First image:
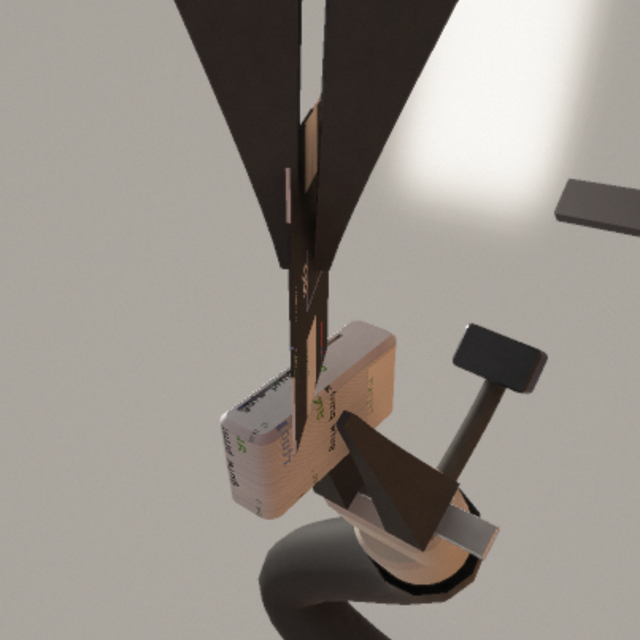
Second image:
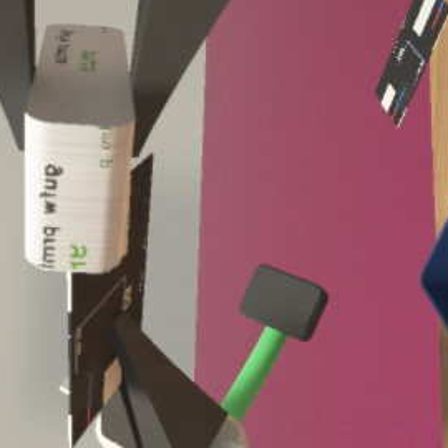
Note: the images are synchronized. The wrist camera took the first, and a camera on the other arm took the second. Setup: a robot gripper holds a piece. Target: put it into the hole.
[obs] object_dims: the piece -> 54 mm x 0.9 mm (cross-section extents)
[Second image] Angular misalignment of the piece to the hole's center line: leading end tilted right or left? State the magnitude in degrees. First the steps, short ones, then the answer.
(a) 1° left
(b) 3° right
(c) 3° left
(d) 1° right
Leading end at (114,185)
50 mm back along its center line: (110,321)
If it were straight, that would be at (103,321)
The difference has a component of 7.0 px right
At about 2.99 px/mm, that's 7.0 / 2.99 = 2.3 mm
Its back end leans asin(2.3 / 50) = 3° that way, so its leading end points left
Final answer: c
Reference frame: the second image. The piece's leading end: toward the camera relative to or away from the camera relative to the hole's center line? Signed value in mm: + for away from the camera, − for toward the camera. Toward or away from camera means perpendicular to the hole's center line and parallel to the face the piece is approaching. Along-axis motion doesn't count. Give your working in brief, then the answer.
The second image: leading end at (114,185), hole at (53,190)
The first image: leading end at (311,396), hole at (293,369)
Let g be the gap along the axis, d the offset away from the second image's camera, and s the offset to the right in the second image
s ≈ 17.2 mm
In the second image it looks -2.0 mm out along the axis: 0.89 g - 0.45 d + 0.02 s = -2.0
In the first image it looks 5.3 mm across the axis (right is positive): -0.66 d + 0.75 s = 5.3
Solving: g = 3.2 mm, d = 11.5 mm
Final answer: +11.5
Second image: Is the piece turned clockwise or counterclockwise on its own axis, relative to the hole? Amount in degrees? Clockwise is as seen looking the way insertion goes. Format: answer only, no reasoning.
Counterclockwise, 28°
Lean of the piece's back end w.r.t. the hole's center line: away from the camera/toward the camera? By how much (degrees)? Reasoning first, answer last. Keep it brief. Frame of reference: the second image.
Leading end at (114,185)
50 mm back along its center line: (110,321)
If it were straight, that would be at (103,321)
The difference has a component of 0.2 px away from the camera
At about 1.84 px/mm, that's 0.2 / 1.84 = 0.1 mm
Its back end leans asin(0.1 / 50) = 0° that way
Final answer: 0°
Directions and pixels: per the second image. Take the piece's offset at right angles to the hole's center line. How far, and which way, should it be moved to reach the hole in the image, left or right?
17.2 mm left
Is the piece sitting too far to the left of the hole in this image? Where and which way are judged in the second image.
No
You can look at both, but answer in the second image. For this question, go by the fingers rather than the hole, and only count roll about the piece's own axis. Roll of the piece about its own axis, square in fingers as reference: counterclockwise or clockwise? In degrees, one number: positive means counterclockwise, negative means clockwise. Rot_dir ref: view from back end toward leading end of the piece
-10
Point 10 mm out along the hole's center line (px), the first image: (291,345)
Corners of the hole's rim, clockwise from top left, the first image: (236,408), (338,334), (341,336), (240,410)
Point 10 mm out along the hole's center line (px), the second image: (52,221)
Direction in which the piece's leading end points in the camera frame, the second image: [0.02, -0.82, -0.57]
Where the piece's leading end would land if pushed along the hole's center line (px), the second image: (115,175)
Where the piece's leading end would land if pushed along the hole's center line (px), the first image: (312,404)
